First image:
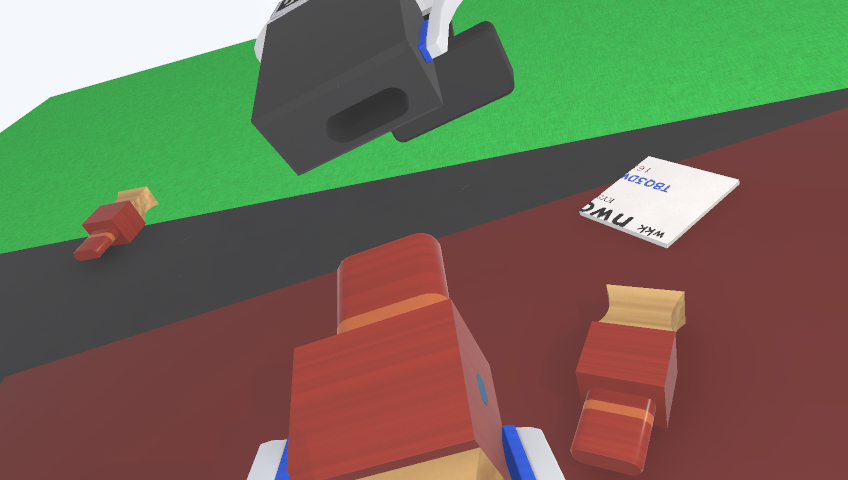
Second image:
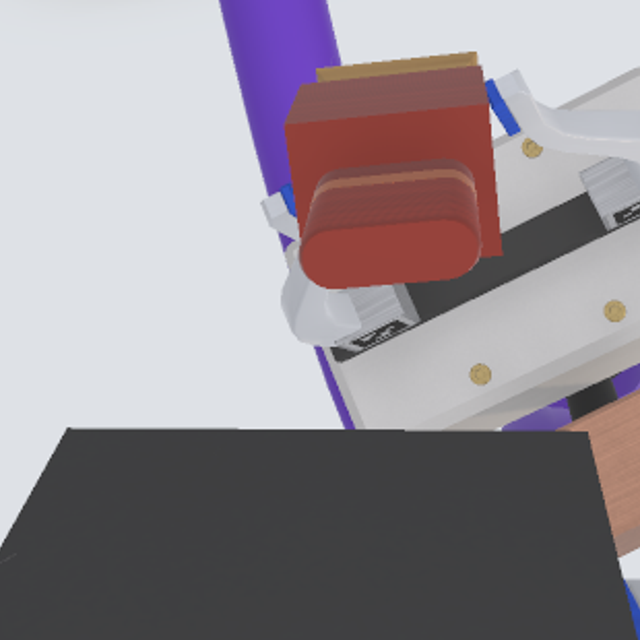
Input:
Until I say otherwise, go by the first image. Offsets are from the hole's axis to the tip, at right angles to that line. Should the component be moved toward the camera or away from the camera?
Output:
toward the camera

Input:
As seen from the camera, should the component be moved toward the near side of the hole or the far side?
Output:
near

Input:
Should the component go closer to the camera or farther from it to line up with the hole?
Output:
Closer

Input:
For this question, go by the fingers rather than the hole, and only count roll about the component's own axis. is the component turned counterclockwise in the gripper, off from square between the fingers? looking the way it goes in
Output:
yes

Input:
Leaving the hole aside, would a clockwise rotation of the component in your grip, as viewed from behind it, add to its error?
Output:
No

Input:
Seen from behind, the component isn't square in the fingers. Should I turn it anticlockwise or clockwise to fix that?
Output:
clockwise

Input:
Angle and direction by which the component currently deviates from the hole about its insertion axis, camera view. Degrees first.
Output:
5° clockwise

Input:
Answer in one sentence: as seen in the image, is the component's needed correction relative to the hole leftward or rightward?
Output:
Its needed correction is leftward.

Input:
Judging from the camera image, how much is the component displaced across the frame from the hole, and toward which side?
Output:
2.3 mm toward the right

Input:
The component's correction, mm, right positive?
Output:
-2.3 mm
